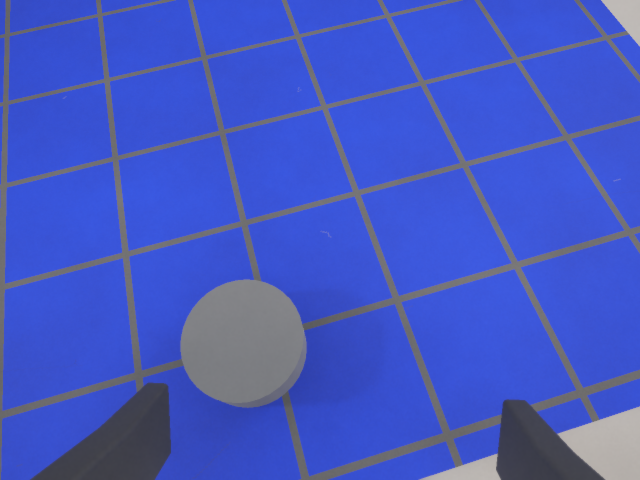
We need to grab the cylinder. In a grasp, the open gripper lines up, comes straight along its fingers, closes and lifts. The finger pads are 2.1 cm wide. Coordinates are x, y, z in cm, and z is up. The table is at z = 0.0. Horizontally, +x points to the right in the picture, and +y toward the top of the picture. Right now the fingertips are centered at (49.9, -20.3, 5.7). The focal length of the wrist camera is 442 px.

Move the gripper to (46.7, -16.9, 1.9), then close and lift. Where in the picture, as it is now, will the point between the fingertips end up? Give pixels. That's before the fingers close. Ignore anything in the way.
(245, 332)

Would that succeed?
Yes
